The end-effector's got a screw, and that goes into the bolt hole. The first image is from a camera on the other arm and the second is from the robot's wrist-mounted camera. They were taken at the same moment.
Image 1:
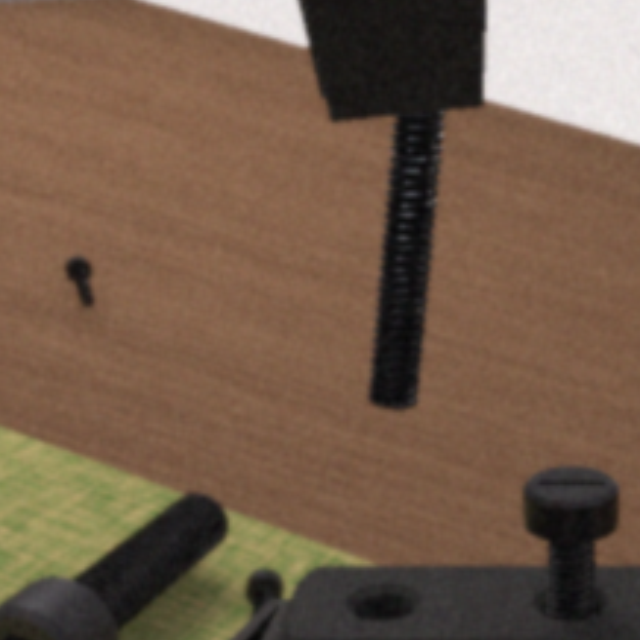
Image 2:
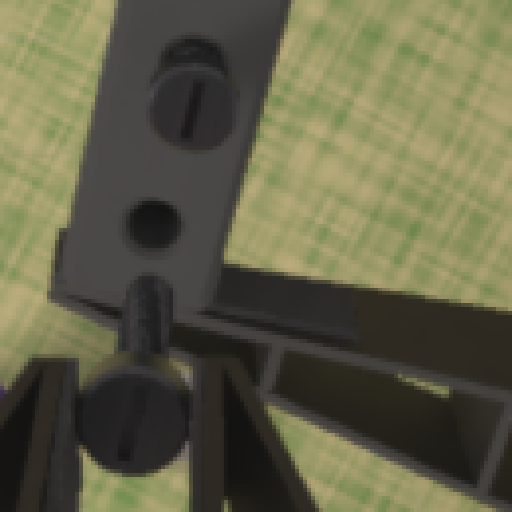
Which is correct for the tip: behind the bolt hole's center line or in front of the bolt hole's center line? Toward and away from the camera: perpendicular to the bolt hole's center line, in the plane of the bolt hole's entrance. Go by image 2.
In front
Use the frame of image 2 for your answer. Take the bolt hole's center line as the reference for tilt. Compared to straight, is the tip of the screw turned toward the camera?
No
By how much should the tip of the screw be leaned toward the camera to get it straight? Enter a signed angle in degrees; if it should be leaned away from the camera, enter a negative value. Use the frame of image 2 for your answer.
8°
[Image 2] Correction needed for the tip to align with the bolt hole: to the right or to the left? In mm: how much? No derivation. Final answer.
Left, 0.1 mm
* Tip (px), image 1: (392, 402)
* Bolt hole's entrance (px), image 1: (383, 601)
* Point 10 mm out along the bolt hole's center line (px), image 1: (378, 513)
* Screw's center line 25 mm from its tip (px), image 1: (417, 139)
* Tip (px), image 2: (150, 296)
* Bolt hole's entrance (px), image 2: (154, 227)
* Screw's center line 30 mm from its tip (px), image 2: (135, 405)
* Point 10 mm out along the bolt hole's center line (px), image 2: (151, 265)
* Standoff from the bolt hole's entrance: 21.8 mm
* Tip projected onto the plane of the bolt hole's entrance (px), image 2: (157, 211)
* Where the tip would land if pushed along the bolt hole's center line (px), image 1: (404, 600)
